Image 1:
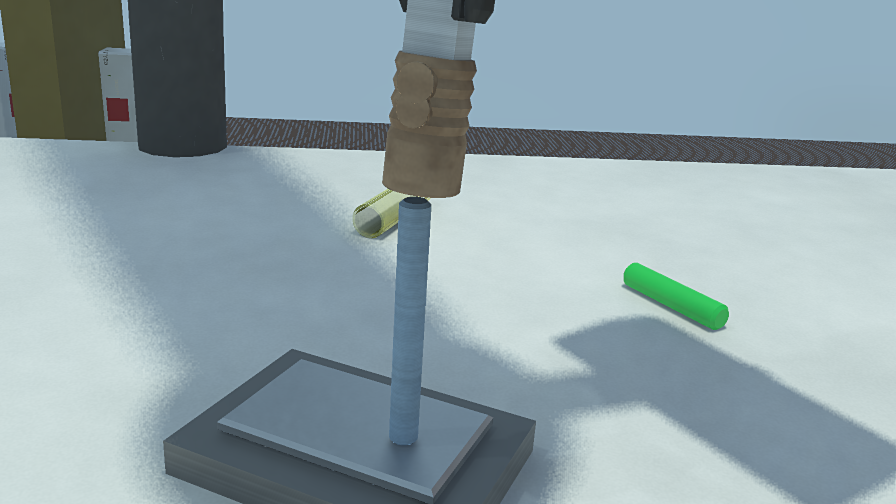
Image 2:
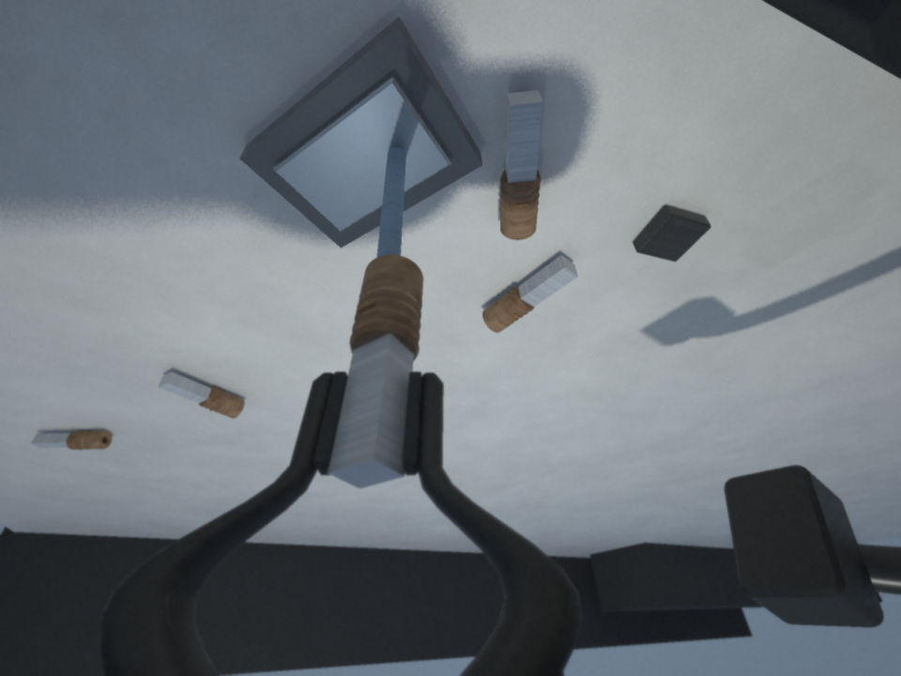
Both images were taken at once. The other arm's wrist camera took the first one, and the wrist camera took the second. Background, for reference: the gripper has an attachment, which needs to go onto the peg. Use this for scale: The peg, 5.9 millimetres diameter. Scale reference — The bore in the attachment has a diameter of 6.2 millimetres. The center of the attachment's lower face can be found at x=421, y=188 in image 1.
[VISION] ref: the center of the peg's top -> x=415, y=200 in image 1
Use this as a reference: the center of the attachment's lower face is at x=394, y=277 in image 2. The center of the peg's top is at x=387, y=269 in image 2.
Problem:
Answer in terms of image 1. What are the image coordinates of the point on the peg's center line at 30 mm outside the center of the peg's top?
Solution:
x=424, y=28

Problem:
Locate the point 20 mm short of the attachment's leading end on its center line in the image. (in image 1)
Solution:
x=434, y=73

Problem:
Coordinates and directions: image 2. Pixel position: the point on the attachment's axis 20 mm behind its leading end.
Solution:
x=385, y=341

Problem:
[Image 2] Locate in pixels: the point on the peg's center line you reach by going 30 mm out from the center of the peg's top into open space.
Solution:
x=379, y=377

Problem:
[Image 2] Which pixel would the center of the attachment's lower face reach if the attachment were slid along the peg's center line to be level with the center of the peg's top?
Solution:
x=394, y=269

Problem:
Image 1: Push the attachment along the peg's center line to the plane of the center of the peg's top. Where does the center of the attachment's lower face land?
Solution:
x=420, y=203

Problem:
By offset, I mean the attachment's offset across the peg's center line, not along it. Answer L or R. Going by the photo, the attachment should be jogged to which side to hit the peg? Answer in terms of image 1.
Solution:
L

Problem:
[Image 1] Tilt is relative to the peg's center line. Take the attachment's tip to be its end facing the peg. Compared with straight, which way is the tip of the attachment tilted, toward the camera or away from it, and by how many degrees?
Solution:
Toward the camera, 4.7°

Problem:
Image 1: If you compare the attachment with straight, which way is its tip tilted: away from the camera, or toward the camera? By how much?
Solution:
Toward the camera, 4.7 degrees

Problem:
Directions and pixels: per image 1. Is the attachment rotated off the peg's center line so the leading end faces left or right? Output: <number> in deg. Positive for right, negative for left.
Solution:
-3.8

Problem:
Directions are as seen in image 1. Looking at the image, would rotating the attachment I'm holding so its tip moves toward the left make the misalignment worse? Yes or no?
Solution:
Yes

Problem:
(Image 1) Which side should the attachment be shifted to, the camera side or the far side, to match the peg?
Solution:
The far side, 1.5 mm.

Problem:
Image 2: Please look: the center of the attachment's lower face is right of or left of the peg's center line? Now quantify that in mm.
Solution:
1.7 mm right

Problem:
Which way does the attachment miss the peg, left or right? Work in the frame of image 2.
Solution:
right

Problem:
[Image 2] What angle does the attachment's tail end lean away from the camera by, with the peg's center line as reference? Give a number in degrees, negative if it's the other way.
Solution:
-5.3

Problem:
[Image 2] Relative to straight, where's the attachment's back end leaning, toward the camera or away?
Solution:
It's leaning toward the camera.
